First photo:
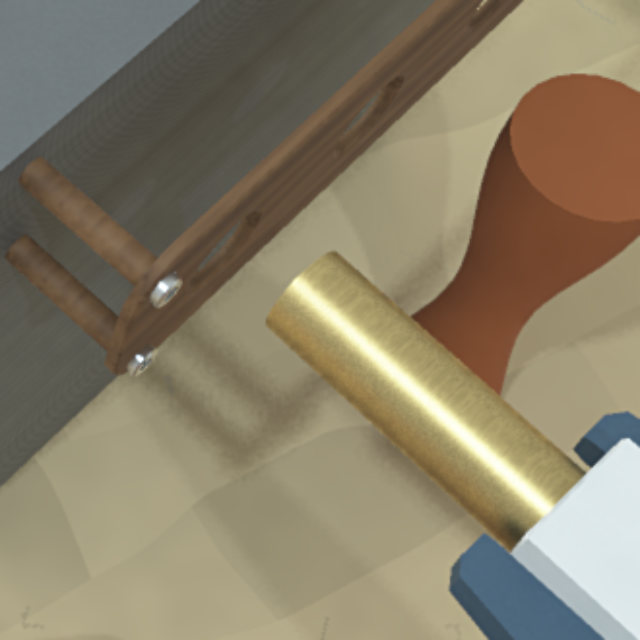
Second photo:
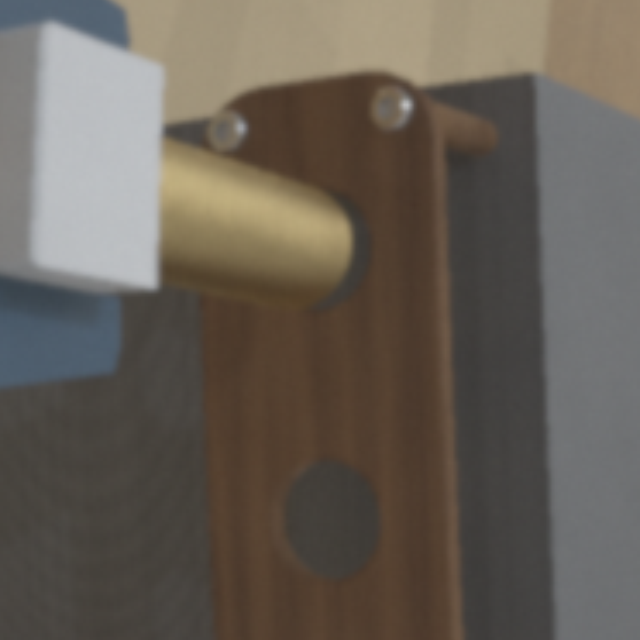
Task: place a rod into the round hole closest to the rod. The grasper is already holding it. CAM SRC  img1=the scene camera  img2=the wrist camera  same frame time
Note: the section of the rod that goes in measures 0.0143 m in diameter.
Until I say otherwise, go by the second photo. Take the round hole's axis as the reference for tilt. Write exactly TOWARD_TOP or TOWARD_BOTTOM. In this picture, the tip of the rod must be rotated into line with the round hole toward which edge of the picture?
TOWARD_TOP
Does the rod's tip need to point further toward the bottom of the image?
No
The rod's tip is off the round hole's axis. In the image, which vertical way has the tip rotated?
Down
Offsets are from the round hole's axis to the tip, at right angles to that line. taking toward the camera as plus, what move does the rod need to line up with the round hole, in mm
-5 mm
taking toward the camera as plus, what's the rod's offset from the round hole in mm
+5 mm
